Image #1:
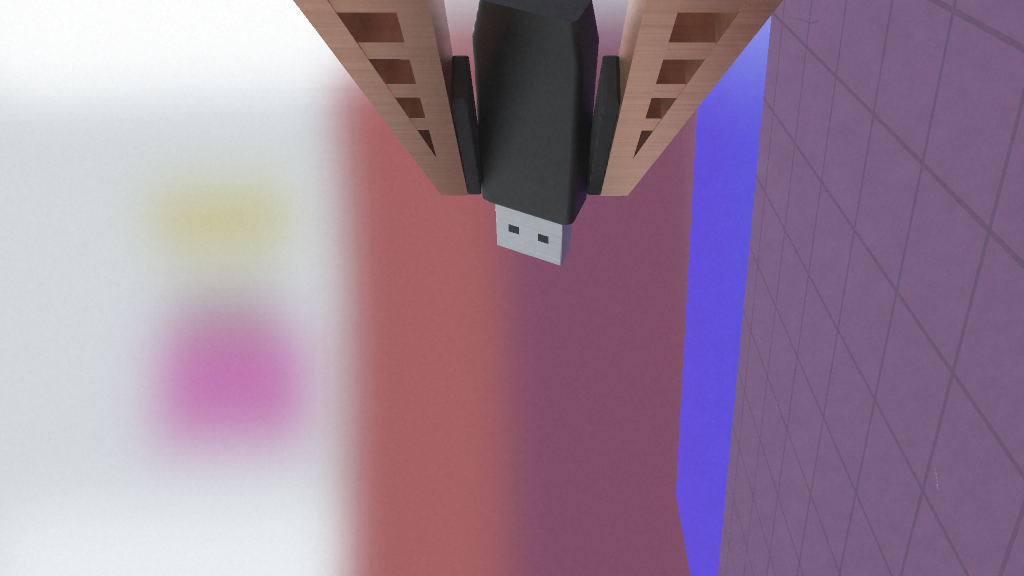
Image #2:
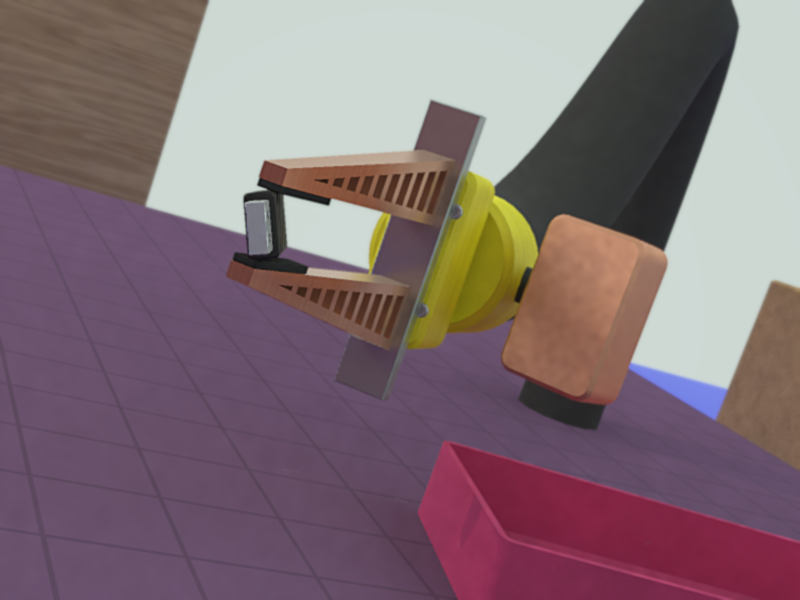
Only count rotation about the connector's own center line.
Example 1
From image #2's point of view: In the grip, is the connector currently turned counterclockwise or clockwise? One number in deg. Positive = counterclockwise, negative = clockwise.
23
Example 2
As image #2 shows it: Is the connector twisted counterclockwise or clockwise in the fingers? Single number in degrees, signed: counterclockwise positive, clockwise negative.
23
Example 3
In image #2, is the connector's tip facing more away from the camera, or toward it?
Toward
